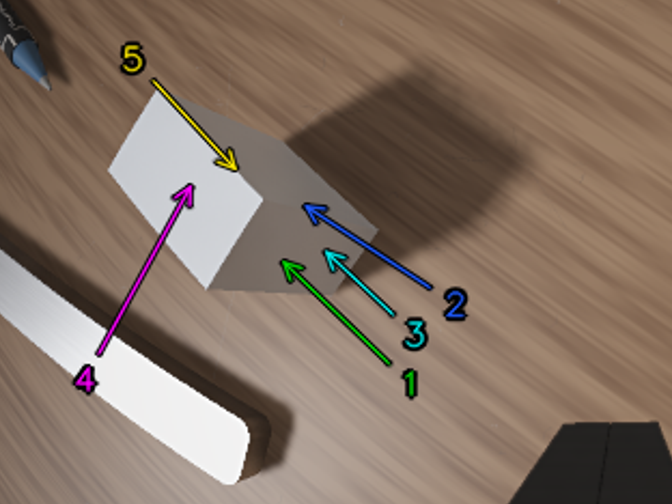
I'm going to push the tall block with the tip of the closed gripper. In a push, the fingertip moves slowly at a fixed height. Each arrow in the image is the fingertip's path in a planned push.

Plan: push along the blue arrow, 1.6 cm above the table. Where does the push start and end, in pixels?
From (430, 287) to (306, 206)

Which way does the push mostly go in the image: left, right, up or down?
left

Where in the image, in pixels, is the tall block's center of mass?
(249, 201)

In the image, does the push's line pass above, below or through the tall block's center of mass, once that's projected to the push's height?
Above it

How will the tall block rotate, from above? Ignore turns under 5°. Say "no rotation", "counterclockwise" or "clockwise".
counterclockwise
